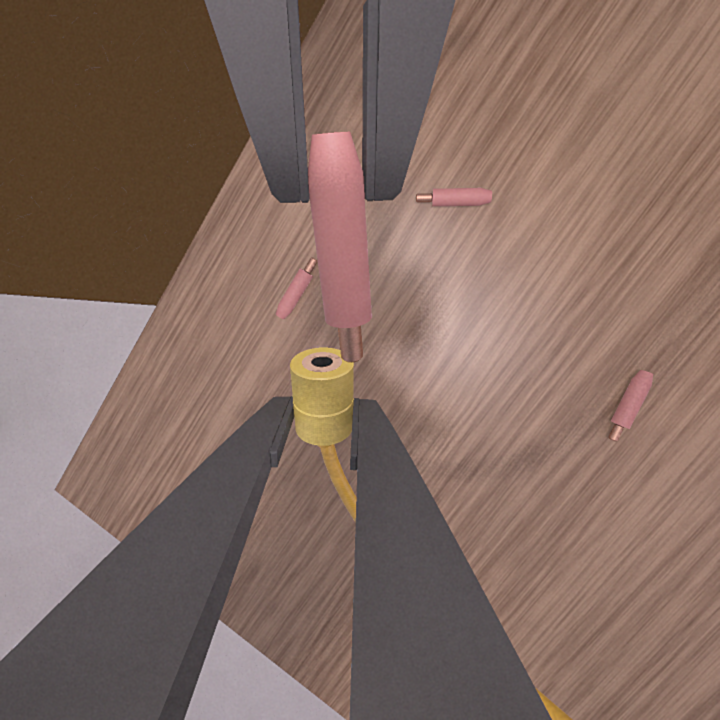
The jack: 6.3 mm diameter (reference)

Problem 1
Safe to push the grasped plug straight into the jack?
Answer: Not yet. Swing the grasped plug's rear end 5° right, pivoting on its tip. Shift the grasped plug 8.0 mm left and 12.4 mm away from the camera. Then guide it straight in.
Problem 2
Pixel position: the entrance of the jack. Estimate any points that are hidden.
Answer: (322, 361)
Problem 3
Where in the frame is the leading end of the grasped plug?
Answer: (352, 358)
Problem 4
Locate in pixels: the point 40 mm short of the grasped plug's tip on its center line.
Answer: (335, 181)
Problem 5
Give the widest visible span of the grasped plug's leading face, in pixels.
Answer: 15 px
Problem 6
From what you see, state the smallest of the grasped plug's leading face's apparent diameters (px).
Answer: 8 px
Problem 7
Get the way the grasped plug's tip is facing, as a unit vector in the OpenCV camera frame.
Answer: [0.07, 0.86, 0.50]
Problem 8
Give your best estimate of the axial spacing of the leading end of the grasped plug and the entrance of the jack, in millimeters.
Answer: 7.9 mm
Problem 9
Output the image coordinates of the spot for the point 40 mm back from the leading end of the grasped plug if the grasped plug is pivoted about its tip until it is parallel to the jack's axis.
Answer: (353, 181)
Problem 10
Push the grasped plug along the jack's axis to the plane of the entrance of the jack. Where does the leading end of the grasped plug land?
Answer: (352, 385)
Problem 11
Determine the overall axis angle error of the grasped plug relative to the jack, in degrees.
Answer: 5°
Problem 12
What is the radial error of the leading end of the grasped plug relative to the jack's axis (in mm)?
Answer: 14.7 mm
